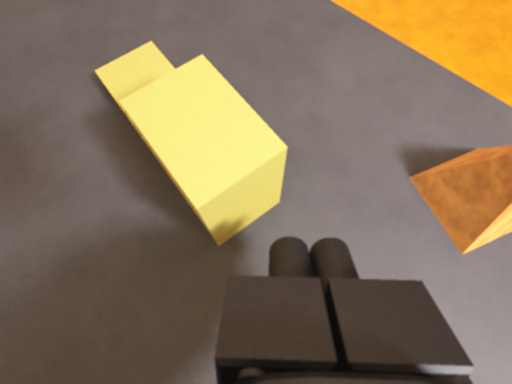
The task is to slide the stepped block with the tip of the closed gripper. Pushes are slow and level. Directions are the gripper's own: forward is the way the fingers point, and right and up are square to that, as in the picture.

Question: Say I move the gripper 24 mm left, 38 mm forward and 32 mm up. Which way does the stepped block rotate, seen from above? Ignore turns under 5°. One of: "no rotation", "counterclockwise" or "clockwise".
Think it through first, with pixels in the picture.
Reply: The push goes from [307, 262] to [245, 140].
In the picture, it goes mostly up.
The center of mass is at [196, 143]. Projected to the push's height, it's at [183, 108].
The push's line passes right of the center of mass.
Pushing up, right of the center of mass, turns it counterclockwise.
Answer: counterclockwise

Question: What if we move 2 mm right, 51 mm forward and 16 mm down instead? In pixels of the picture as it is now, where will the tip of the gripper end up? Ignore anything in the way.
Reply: [298, 221]

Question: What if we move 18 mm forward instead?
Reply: [302, 232]

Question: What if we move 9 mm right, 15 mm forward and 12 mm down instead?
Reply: [322, 261]

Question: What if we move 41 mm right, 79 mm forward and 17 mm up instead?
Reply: [369, 144]

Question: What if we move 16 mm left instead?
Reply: [261, 261]

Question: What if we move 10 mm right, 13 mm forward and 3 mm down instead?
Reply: [329, 245]

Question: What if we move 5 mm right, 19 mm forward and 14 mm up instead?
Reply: [319, 200]

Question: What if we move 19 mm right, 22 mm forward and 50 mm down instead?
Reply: [332, 313]
